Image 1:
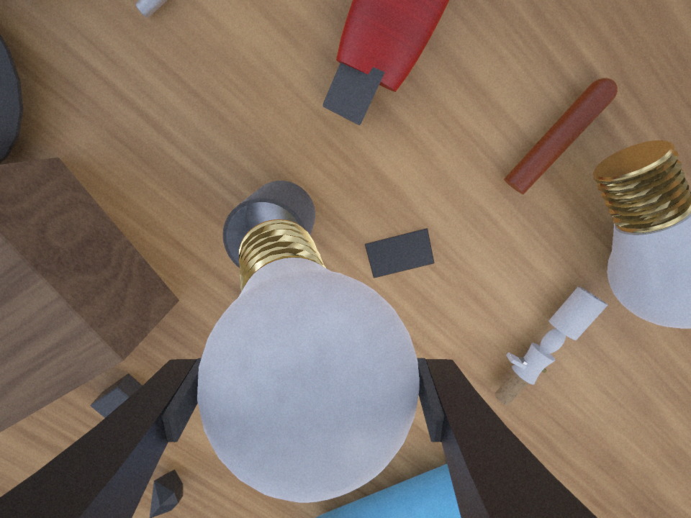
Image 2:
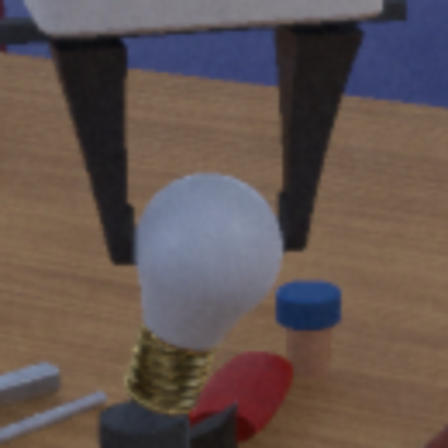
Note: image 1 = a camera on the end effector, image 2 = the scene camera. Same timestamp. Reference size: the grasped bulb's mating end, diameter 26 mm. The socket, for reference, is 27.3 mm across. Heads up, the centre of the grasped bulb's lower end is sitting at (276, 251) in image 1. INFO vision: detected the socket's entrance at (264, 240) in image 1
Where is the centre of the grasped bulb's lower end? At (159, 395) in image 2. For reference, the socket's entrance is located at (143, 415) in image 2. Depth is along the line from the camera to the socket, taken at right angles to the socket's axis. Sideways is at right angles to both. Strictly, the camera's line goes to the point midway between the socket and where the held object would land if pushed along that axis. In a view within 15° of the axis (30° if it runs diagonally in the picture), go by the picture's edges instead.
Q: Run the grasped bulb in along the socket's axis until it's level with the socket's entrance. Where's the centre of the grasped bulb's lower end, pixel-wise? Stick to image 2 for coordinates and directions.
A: (160, 416)
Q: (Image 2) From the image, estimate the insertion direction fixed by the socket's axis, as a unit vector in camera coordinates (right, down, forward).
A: [0.01, 0.89, 0.46]
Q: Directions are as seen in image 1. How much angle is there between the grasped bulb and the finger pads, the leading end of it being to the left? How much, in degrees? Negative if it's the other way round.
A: 16.7
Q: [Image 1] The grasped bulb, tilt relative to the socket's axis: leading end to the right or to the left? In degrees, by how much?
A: Left, 20.3°
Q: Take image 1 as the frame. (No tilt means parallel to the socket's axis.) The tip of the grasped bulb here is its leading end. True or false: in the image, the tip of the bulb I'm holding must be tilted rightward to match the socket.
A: True
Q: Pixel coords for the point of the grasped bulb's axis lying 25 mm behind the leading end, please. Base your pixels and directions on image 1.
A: (288, 295)
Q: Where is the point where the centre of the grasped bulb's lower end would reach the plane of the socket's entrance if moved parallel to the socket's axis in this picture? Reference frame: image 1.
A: (280, 244)
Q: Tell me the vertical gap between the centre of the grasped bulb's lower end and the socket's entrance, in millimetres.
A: 7.5 mm
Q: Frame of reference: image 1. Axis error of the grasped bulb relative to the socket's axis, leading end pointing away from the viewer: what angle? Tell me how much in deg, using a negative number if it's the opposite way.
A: -0.6
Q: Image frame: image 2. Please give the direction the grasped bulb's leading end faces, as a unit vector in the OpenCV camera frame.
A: [-0.31, 0.78, 0.55]
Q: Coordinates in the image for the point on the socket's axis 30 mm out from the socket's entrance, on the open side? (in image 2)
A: (139, 329)
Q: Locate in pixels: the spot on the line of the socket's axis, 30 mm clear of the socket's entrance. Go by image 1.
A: (243, 272)
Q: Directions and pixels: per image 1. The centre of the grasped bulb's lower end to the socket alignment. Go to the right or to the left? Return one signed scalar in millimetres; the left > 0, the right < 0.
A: 5.6
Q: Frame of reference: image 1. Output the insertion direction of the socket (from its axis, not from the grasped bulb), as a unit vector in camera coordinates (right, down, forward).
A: [0.00, -0.35, 0.94]
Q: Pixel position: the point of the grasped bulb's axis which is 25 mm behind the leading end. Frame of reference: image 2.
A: (181, 330)
